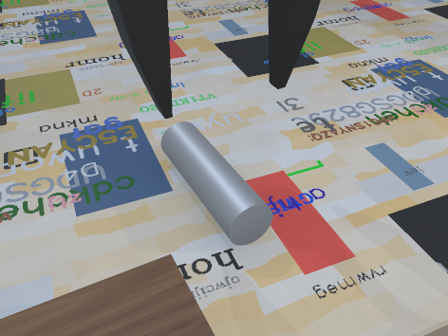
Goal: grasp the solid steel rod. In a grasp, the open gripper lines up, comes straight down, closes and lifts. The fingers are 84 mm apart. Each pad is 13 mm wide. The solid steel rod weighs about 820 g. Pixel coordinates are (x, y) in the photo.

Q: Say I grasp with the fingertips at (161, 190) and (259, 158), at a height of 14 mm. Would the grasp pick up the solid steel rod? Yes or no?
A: Yes
